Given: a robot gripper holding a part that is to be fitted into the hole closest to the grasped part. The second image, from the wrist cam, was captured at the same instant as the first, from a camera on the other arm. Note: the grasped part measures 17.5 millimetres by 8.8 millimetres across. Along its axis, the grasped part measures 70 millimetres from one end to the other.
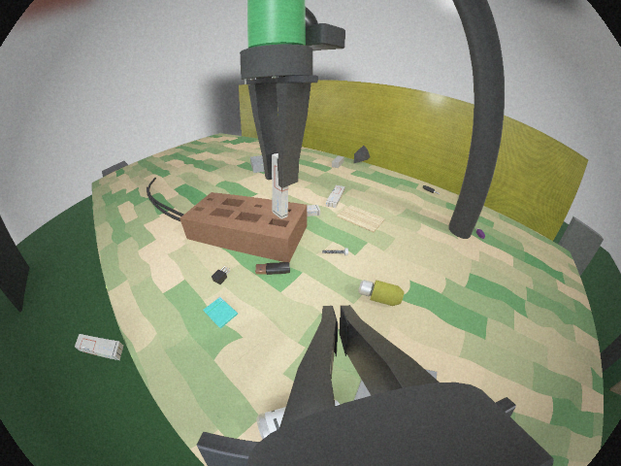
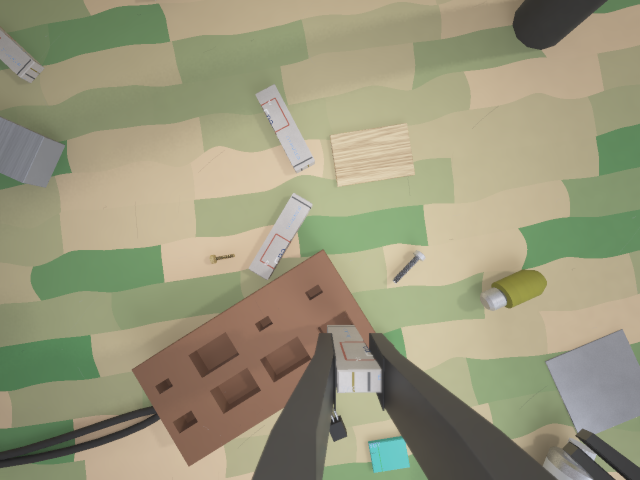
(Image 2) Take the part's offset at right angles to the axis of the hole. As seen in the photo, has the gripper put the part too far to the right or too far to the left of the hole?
It has put it too far to the right.
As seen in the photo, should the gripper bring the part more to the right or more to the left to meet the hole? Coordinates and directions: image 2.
It should bring it more to the left.
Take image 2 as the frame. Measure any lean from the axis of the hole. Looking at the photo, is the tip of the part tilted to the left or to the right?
To the left.
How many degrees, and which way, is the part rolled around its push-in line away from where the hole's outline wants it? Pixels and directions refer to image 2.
32.2° clockwise.
